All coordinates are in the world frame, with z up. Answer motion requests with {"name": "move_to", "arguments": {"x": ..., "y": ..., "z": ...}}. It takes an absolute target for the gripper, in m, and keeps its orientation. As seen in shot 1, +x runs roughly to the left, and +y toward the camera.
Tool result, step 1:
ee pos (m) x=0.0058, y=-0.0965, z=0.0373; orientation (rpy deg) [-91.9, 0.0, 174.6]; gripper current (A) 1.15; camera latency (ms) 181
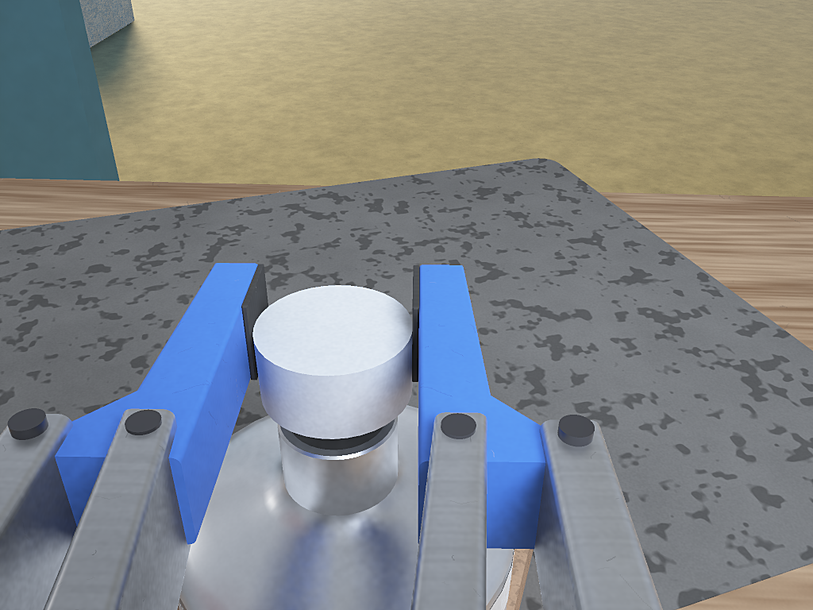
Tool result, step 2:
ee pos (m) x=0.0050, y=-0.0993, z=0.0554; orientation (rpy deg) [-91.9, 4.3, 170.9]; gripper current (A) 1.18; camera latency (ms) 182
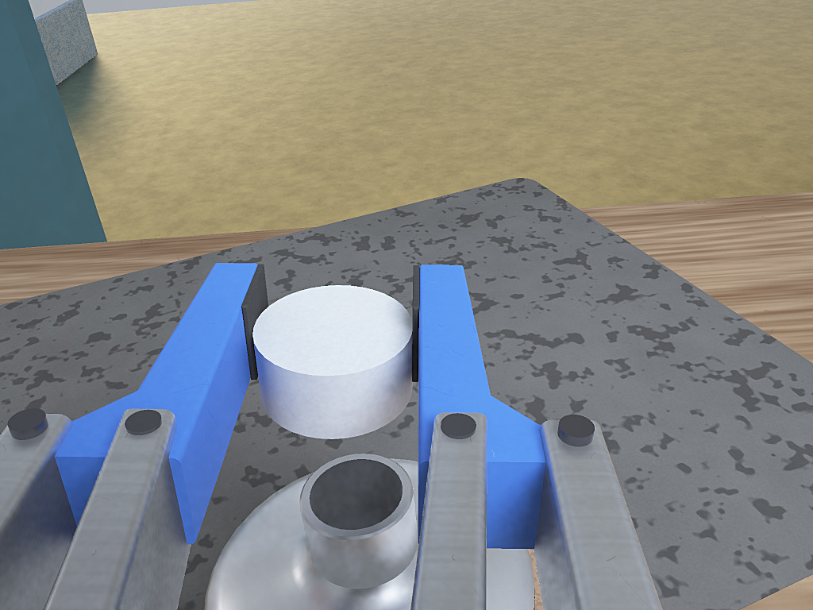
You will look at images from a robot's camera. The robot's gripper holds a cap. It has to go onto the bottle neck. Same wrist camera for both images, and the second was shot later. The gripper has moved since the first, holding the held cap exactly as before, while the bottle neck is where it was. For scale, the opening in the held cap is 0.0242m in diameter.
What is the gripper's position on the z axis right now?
0.0554 m
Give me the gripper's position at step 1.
x=0.0058, y=-0.0965, z=0.0373
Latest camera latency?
182 ms
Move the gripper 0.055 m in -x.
{"name": "move_to", "arguments": {"x": -0.0500, "y": -0.0993, "z": 0.0554}}
